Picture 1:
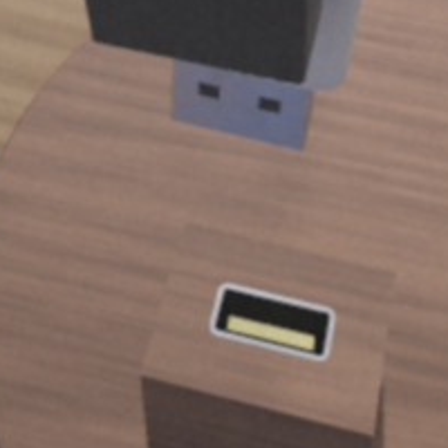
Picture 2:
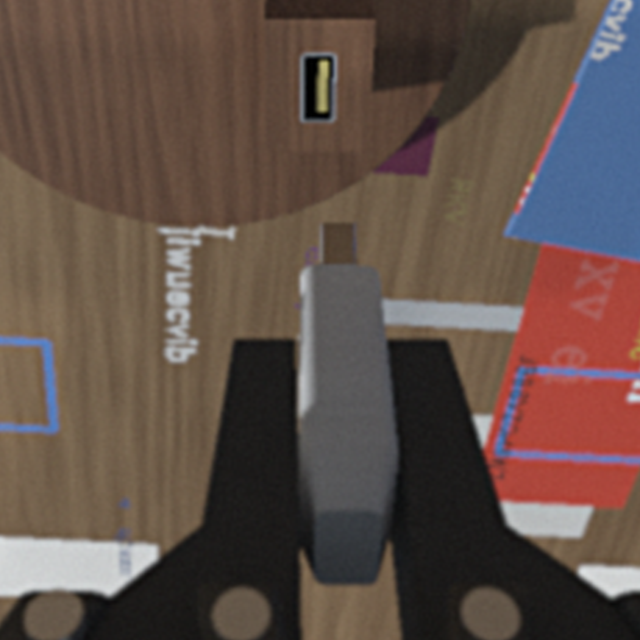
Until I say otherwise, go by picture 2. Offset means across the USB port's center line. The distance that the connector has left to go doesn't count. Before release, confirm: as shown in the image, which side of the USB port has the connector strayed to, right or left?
Right
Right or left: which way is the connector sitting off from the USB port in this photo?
right
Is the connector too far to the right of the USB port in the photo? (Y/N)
Y
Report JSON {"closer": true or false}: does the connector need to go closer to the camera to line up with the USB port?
{"closer": true}
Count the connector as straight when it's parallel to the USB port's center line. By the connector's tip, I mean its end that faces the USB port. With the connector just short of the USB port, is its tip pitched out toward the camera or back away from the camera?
Back away from the camera
